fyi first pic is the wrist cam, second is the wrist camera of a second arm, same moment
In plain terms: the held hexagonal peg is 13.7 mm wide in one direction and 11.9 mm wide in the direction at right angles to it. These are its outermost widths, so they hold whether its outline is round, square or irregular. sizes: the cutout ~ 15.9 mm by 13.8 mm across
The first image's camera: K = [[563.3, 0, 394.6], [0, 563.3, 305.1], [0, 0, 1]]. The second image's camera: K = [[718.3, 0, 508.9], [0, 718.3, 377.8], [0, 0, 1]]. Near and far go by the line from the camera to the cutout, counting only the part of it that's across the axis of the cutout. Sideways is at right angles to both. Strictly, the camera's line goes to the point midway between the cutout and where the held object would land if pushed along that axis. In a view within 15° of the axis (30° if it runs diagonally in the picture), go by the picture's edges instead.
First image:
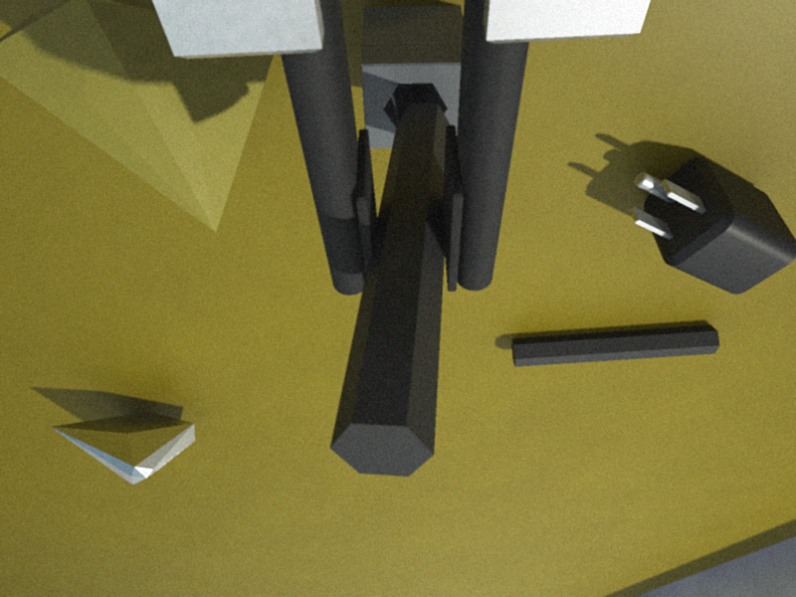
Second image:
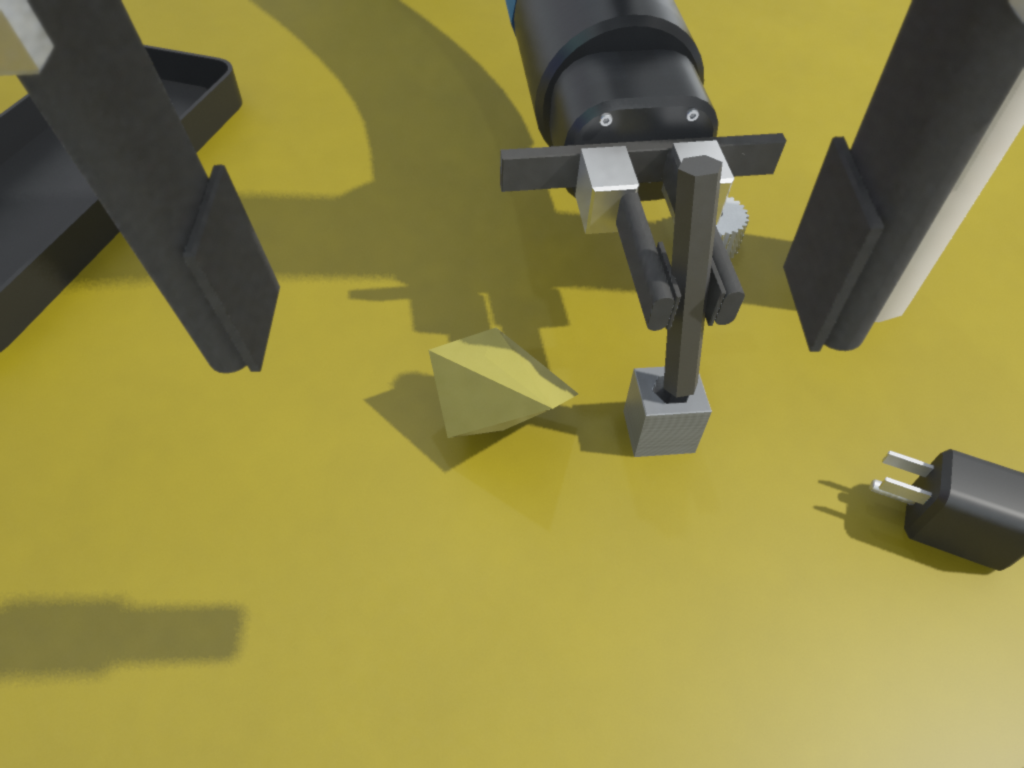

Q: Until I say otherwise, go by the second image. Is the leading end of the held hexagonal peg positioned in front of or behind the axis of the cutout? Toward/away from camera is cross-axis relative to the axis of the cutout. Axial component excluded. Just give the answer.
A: In front
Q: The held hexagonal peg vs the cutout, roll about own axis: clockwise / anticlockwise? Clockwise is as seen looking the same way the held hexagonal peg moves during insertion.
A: Anticlockwise
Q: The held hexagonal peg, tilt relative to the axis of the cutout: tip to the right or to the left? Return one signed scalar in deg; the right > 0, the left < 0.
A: 9
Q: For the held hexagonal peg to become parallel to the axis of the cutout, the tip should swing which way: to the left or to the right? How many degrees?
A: 9° left
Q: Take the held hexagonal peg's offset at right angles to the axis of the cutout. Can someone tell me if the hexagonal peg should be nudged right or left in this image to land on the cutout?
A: It should be nudged left.
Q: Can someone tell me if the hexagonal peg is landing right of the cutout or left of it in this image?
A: It's landing right of it.
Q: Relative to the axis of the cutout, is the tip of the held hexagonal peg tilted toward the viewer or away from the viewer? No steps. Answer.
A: Toward
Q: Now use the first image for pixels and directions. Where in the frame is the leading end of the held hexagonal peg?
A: [423, 126]
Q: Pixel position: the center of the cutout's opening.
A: [415, 109]
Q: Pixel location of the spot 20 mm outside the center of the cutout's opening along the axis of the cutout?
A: [418, 158]
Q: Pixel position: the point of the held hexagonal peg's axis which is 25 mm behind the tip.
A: [416, 179]
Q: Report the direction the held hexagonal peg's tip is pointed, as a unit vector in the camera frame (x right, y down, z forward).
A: [0.10, -0.69, 0.72]
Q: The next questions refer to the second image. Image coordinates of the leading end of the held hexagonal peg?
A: [680, 385]
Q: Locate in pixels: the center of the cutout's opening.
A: [672, 388]
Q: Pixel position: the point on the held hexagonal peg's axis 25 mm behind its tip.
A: [684, 336]
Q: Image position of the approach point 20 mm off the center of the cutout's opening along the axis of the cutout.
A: [682, 356]
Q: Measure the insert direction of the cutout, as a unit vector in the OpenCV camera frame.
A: [-0.02, 0.63, 0.78]
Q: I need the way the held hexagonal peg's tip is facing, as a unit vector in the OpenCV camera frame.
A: [0.10, 0.72, 0.69]
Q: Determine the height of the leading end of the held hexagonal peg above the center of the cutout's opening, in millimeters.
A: 4.5
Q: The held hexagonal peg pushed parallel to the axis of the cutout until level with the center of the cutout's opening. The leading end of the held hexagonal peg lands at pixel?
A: [678, 392]
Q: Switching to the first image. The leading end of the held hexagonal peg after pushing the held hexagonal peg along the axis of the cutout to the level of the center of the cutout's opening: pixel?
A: [423, 115]
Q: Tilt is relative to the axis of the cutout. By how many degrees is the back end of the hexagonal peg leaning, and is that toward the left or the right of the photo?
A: 5°, toward the left.
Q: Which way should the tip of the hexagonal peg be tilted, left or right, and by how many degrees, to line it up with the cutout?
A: Left, 5 degrees
